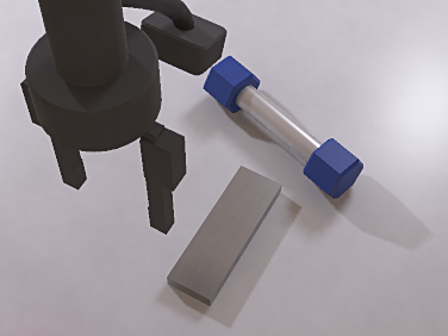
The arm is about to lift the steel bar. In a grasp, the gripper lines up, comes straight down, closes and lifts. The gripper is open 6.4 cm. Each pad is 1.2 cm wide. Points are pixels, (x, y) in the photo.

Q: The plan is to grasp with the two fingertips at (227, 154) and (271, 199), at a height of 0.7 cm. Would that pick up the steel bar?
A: No
